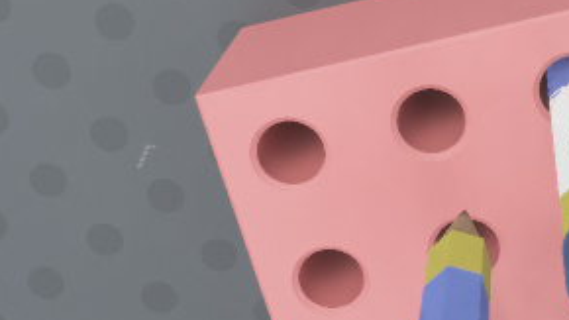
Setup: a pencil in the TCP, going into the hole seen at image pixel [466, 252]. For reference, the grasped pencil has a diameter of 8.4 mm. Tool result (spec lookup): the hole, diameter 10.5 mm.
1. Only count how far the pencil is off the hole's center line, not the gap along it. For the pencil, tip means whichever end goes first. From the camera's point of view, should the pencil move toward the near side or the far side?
Toward the far side.
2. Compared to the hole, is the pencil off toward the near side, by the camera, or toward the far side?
Toward the near side, 15.3 mm.
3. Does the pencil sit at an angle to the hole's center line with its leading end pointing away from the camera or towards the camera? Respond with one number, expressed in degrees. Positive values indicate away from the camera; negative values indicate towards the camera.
0
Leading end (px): (464, 212)
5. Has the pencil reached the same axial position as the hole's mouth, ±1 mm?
No
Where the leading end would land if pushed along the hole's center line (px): (467, 161)
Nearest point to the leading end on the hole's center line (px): (463, 310)
